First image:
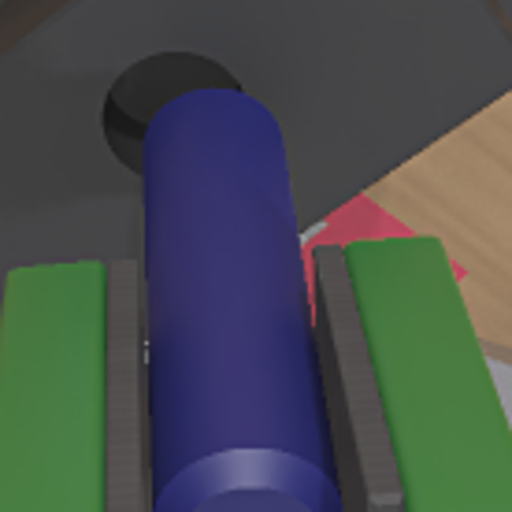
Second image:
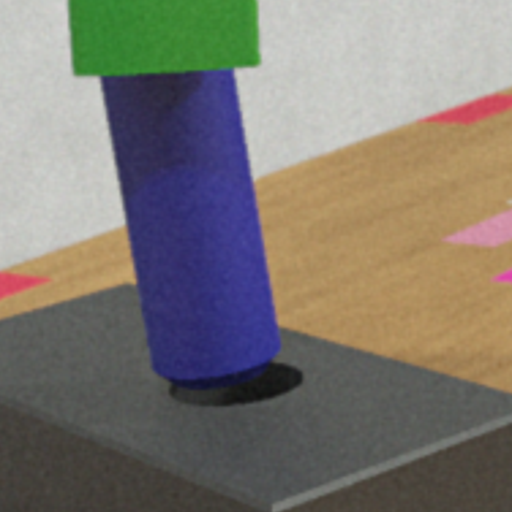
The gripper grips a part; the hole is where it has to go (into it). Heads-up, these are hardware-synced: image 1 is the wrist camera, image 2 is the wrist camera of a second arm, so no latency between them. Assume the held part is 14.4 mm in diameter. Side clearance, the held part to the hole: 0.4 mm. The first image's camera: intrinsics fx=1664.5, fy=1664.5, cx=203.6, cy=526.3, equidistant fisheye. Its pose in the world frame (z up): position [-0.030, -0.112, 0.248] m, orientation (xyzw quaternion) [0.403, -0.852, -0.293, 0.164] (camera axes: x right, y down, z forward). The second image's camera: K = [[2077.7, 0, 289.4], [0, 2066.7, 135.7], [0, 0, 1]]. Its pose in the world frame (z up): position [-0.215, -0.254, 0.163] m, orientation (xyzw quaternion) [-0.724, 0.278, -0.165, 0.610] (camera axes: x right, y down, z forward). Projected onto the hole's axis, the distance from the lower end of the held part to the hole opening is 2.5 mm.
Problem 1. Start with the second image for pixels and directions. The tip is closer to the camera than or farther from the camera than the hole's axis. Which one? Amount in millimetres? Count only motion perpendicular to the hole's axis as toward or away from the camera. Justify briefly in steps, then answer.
The second image: tip at (219, 373), hole at (236, 383)
The first image: tip at (212, 140), hole at (175, 118)
Let g be the gap along the axis, d the offset away from the second image's camera, and s the offset to the right in the second image
s ≈ -1.7 mm
In the second image it looks 1.3 mm out along the axis: 0.95 g + 0.31 d = 1.3
In the first image it looks 3.6 mm across the axis (right is positive): -1.0 d - 0.03 s = 3.6
Solving: g = 2.5 mm, d = -3.5 mm
Final answer: 3.5 mm closer
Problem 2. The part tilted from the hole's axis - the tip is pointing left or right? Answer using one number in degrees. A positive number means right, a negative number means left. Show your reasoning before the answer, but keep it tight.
Tip at (219, 373)
30 mm back along its center line: (173, 110)
If it were straight, that would be at (189, 108)
The difference has a component of 16.3 px left
At about 9.34 px/mm, that's 16.3 / 9.34 = 1.7 mm
Its rear end leans asin(1.7 / 30) = 3° that way, so its tip points right
Final answer: 3
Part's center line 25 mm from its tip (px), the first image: (225, 274)
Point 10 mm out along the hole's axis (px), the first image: (178, 161)
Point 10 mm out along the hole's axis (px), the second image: (226, 298)
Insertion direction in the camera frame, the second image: [0.10, 0.97, 0.20]
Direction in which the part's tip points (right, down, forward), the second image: [0.16, 0.97, 0.20]
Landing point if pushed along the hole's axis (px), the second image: (221, 395)
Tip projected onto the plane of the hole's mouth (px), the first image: (211, 130)
